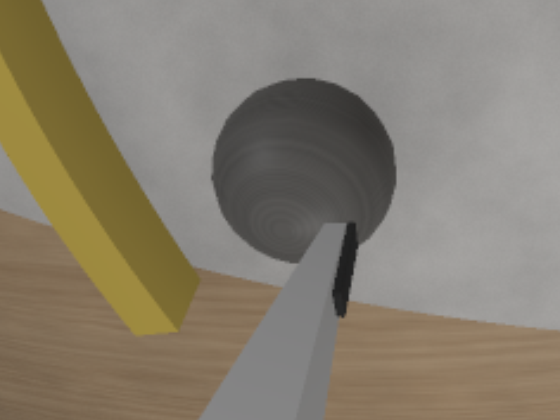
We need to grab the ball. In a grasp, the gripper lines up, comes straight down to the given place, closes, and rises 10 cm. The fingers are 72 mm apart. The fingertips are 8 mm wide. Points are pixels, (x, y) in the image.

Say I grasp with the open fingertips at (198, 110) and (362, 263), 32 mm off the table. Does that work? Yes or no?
Yes
